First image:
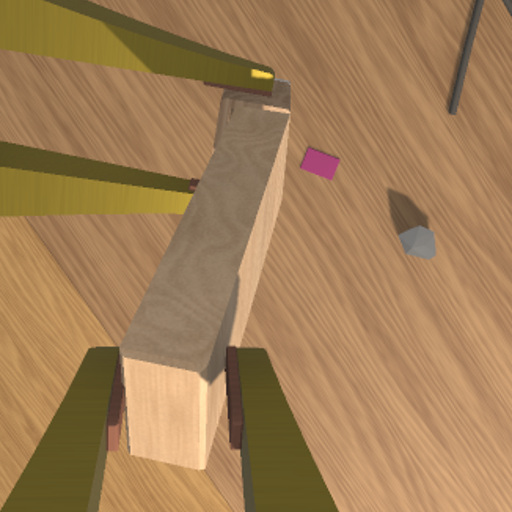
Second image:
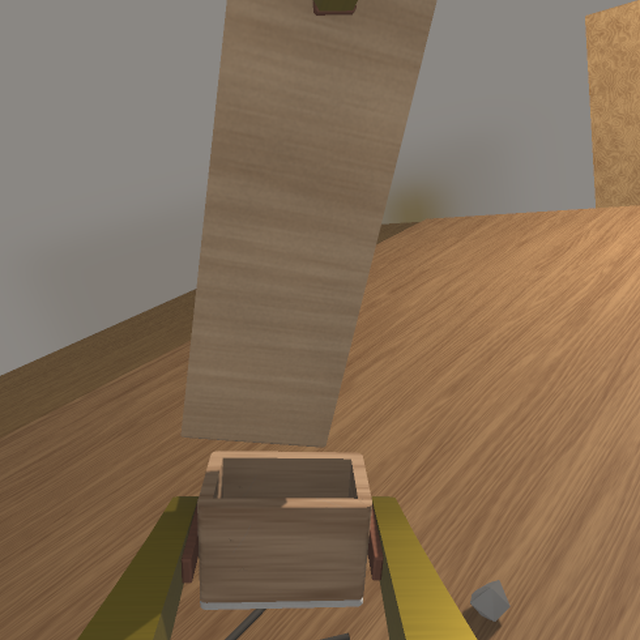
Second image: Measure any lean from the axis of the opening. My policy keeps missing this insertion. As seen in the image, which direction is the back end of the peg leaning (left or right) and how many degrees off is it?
Right, 8 degrees
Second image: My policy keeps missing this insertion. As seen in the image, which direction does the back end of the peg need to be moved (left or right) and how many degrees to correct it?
Left, 8 degrees
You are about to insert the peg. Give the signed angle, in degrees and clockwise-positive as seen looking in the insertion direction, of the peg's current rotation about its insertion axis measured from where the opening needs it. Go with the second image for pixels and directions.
-5°
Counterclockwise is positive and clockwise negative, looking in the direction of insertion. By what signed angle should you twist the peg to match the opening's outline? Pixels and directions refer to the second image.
-5°
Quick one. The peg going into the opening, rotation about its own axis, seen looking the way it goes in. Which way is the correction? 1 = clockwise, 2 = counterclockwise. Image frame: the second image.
1
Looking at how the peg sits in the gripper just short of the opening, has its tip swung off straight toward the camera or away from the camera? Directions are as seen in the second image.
Its tip has swung 8° away from the camera.
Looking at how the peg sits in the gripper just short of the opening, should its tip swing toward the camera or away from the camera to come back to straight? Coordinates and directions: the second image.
Its tip should swing 8° toward the camera.
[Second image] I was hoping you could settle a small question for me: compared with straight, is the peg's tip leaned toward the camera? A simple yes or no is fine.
No
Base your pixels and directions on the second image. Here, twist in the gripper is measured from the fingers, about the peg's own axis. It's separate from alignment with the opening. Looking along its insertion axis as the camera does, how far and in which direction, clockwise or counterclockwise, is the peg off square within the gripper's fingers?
It's 2° counterclockwise off square in the fingers.
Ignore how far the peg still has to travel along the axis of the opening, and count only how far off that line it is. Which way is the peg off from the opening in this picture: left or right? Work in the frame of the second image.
left
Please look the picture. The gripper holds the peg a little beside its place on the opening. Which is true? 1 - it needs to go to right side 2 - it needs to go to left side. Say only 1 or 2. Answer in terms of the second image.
1
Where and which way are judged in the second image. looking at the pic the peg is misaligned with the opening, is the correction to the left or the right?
to the right
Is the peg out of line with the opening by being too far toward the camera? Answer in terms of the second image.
No
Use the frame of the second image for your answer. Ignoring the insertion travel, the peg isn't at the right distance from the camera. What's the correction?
Bring it closer to the camera.
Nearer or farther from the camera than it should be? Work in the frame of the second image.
farther
